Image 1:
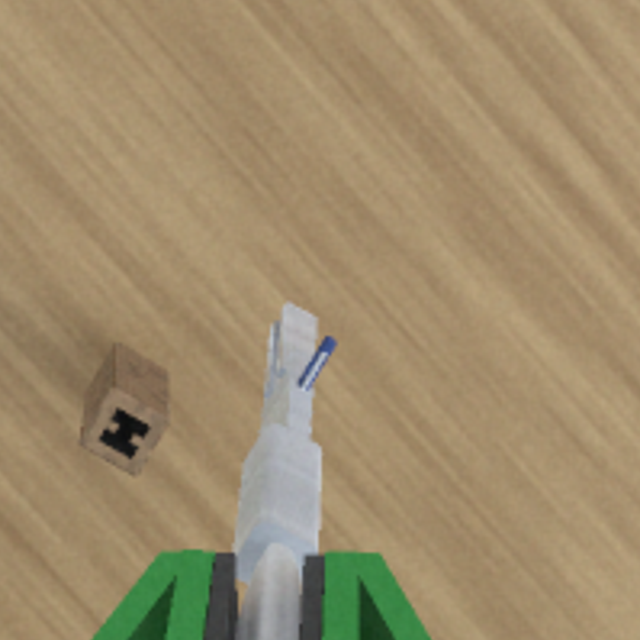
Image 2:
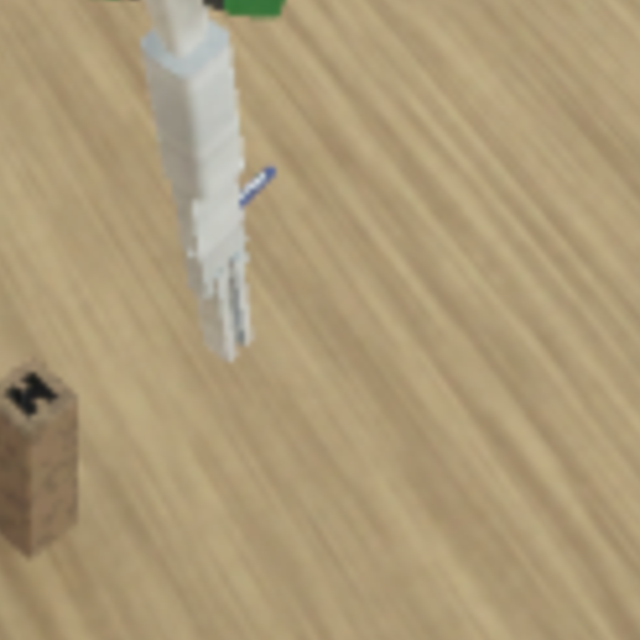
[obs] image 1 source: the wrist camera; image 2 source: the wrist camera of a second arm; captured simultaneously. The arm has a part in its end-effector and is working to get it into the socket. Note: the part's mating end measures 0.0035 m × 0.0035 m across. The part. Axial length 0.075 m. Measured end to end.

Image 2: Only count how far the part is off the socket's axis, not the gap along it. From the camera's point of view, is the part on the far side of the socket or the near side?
The far side
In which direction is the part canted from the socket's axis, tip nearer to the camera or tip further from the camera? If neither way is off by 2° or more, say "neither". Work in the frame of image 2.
Further
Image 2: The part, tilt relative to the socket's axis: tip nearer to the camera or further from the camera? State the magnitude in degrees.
9° further
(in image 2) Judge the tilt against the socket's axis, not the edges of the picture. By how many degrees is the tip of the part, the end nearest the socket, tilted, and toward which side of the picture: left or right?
8° to the right
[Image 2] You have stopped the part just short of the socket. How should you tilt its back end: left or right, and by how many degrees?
Right, 8°
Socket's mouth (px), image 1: [124, 433]
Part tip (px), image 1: [293, 322]
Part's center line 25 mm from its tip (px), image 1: [285, 428]
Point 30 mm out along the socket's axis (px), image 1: [120, 520]
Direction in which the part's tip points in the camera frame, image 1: [0.04, -0.30, 0.95]
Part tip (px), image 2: [228, 342]
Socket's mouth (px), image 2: [30, 394]
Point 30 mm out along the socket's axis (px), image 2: [28, 187]
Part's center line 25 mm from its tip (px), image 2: [208, 207]
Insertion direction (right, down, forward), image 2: [-0.02, 0.71, 0.70]
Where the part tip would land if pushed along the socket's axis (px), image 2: [227, 345]
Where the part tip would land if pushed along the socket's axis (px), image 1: [293, 321]
